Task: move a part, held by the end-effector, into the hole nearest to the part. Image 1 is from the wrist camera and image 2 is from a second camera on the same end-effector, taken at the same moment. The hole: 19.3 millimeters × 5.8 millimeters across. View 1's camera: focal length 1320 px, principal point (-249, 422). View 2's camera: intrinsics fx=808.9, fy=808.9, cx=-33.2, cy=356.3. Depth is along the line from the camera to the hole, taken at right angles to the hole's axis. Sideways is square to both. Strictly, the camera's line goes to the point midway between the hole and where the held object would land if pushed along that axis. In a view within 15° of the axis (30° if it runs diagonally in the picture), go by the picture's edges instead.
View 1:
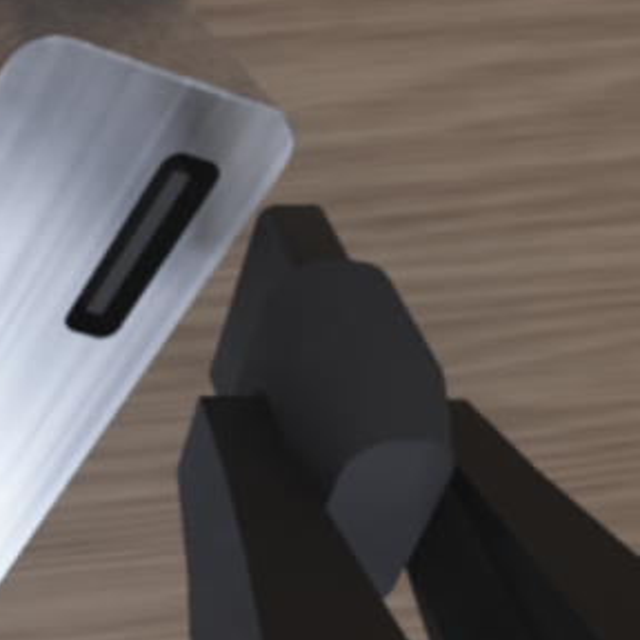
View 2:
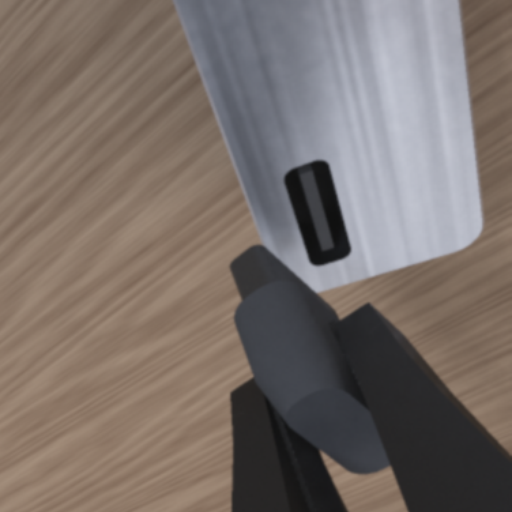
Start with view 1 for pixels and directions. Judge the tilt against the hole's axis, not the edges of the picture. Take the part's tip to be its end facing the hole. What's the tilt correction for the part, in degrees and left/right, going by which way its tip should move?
7° left
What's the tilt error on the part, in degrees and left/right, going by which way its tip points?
7° right
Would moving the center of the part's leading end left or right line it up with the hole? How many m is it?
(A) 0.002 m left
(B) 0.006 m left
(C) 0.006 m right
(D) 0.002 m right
B
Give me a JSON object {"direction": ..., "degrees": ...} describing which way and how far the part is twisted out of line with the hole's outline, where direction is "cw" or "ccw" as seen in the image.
{"direction": "ccw", "degrees": 21}
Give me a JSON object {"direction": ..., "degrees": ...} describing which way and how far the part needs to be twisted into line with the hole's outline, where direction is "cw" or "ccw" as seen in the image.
{"direction": "cw", "degrees": 21}
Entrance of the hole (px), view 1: (139, 250)
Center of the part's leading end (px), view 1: (263, 297)
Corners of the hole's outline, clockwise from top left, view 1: (170, 147), (227, 166), (111, 342), (57, 327)
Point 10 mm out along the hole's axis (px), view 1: (178, 315)
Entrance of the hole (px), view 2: (318, 216)
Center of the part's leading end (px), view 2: (283, 289)
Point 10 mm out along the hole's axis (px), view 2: (336, 265)
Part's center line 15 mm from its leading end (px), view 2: (316, 363)
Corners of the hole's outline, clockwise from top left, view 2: (281, 172), (327, 156), (353, 256), (311, 268)
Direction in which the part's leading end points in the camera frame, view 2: [0.02, -0.67, 0.74]
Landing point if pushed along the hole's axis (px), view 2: (271, 247)
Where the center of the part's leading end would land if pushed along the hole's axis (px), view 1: (224, 243)
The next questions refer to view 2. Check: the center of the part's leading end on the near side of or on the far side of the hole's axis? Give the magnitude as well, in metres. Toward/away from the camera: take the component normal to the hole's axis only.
0.003 m to the far side
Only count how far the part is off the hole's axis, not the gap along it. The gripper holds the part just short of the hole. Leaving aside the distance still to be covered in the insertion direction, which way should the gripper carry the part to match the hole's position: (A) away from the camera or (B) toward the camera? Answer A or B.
B
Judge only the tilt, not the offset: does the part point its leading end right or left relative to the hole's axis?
Left
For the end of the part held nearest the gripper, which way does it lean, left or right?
right
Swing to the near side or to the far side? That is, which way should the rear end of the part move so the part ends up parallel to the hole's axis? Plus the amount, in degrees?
5° to the far side
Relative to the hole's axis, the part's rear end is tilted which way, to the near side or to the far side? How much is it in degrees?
5° to the near side
